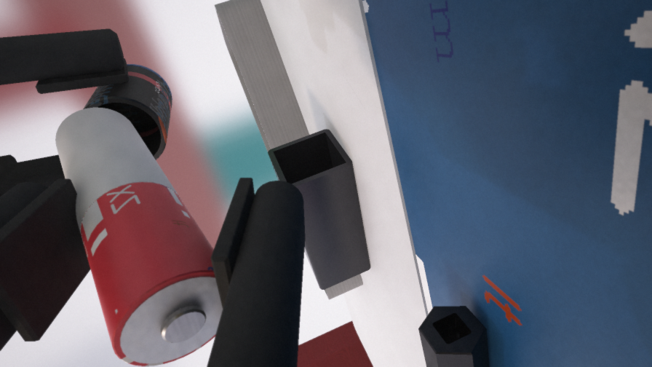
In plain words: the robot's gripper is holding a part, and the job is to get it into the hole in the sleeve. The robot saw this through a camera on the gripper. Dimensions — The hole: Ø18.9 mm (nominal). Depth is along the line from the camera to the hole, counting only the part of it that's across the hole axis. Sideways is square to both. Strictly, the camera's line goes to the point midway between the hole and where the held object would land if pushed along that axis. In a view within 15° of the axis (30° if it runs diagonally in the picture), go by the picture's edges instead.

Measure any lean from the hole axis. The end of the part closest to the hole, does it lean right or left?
It leans left.

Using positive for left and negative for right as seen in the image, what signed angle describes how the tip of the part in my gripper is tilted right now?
18°

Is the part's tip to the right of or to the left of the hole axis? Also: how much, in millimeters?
4.8 mm left

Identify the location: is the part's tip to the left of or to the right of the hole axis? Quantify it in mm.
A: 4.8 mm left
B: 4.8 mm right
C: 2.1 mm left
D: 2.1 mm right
A
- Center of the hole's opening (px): x=123, y=135
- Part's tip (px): x=98, y=140
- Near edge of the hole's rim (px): x=135, y=106
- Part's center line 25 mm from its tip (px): x=120, y=187
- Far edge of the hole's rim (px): x=111, y=162
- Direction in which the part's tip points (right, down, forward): [-0.59, -0.49, 0.64]
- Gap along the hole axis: 3.3 mm
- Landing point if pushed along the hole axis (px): x=101, y=134
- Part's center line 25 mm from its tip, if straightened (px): x=73, y=194
